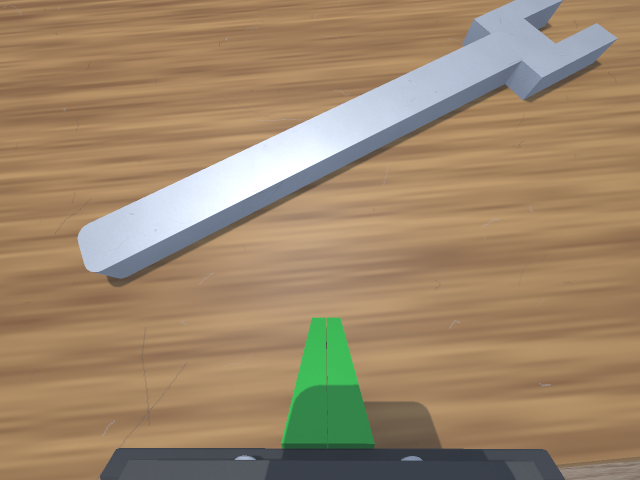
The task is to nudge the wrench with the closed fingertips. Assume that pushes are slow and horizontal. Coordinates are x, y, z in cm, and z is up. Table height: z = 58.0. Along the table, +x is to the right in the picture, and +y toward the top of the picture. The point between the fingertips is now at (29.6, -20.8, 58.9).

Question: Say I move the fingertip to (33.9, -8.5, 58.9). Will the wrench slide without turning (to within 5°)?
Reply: Yes

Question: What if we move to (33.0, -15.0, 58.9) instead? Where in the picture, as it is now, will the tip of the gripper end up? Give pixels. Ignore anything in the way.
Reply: (397, 194)

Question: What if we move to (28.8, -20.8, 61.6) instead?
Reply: (301, 321)
